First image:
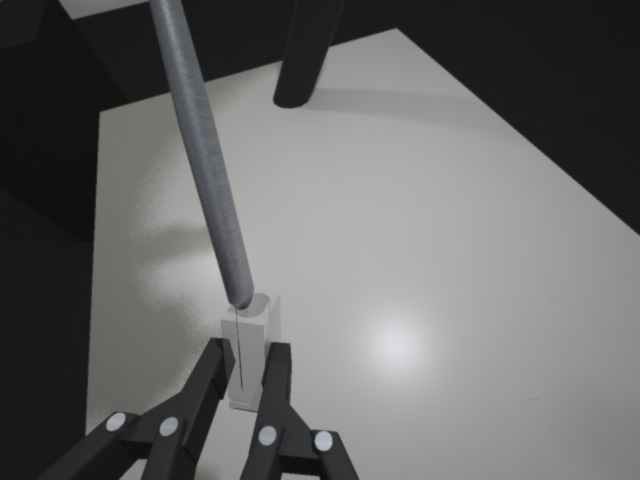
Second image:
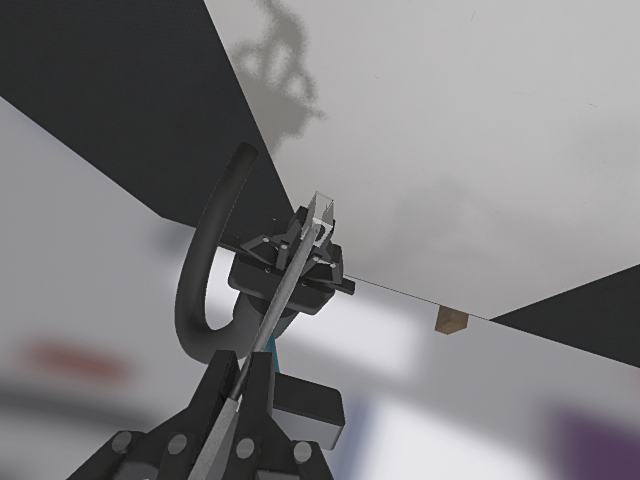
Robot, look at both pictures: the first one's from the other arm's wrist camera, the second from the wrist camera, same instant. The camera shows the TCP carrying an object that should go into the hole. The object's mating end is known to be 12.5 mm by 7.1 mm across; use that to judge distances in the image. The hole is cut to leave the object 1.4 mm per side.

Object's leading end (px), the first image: [244, 303]
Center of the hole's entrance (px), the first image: [252, 304]
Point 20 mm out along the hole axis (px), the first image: [250, 253]
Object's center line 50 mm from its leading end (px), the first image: [206, 158]
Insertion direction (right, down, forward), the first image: [-0.05, 0.92, 0.38]
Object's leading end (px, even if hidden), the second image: [312, 232]
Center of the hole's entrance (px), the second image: [316, 232]
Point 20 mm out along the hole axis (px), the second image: [314, 250]
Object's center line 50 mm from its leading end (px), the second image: [291, 277]
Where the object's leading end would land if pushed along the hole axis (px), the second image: [312, 232]
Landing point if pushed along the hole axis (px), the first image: [244, 305]
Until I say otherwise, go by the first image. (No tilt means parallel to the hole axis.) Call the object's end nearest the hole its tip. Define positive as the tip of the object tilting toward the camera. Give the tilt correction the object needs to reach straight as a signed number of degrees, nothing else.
-4
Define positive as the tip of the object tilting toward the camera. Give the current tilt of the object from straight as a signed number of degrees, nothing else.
4
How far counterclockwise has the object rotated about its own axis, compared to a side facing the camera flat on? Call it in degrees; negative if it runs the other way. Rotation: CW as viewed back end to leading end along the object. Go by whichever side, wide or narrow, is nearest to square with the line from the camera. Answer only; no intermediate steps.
-28
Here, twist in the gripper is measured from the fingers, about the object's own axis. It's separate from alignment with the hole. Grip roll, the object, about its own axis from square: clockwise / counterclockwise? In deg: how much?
Clockwise, 26°
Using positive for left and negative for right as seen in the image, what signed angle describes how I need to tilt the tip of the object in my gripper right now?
9°
